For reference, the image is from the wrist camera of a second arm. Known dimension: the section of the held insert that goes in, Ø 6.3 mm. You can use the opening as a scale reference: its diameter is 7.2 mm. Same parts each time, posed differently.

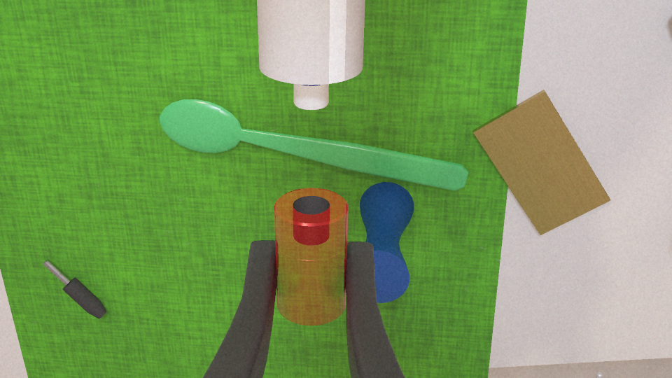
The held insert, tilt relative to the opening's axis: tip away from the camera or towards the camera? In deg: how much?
0 degrees
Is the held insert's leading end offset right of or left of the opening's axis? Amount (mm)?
0.0 mm

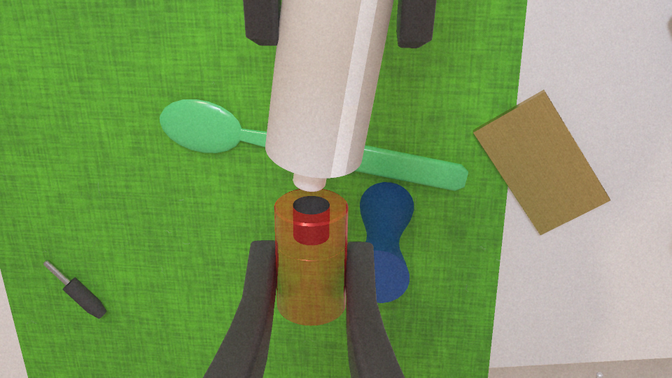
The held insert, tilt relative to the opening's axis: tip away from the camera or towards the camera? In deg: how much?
away, 4 degrees
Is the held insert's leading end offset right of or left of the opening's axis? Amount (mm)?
left, 0.4 mm

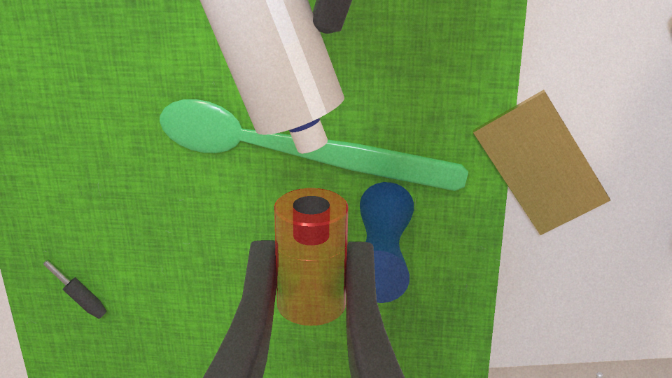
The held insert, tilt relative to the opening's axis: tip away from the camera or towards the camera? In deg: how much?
towards, 8 degrees
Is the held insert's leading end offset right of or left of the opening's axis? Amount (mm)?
right, 0.4 mm

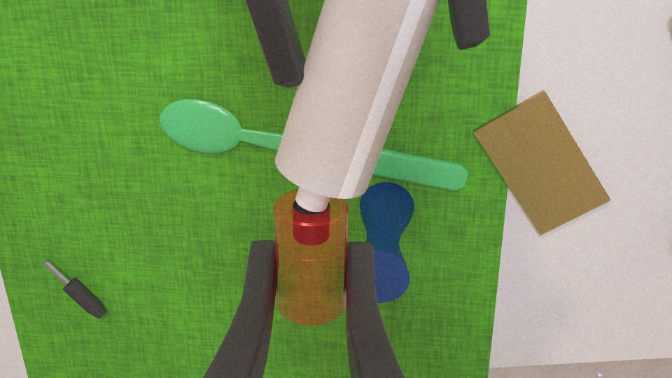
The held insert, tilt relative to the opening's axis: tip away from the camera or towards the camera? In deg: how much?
towards, 1 degree
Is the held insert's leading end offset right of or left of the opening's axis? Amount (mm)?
left, 0.1 mm

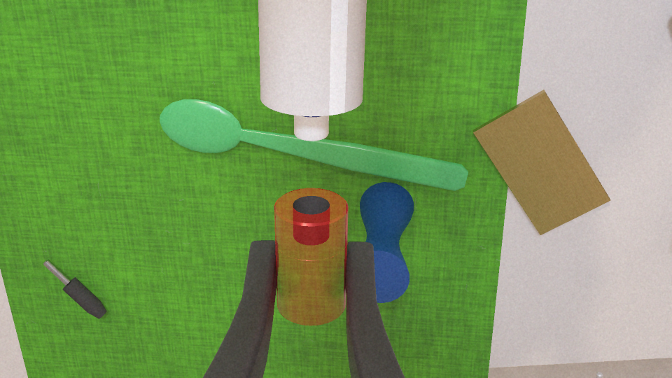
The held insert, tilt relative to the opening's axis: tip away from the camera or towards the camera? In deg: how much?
towards, 2 degrees
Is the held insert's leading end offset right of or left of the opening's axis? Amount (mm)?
0.0 mm

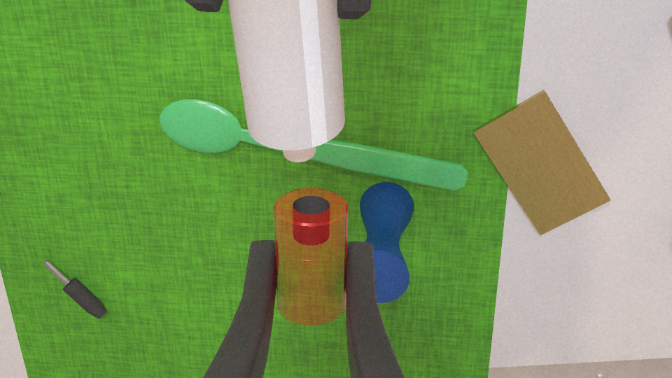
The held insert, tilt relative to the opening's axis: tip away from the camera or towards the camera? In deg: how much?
away, 9 degrees
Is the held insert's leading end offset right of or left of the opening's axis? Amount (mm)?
left, 2.2 mm

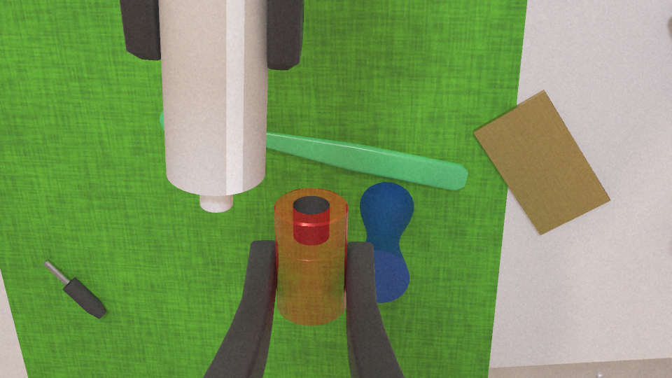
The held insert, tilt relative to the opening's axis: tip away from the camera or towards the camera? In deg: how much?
0 degrees
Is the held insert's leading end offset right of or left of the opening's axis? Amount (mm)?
left, 18.3 mm

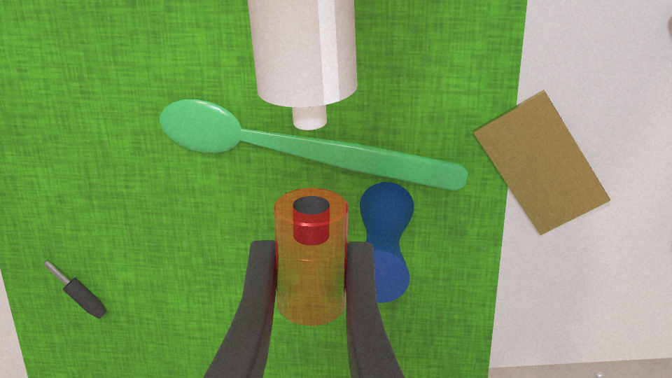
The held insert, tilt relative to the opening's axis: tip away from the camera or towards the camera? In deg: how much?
0 degrees
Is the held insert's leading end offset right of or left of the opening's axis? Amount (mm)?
left, 0.2 mm
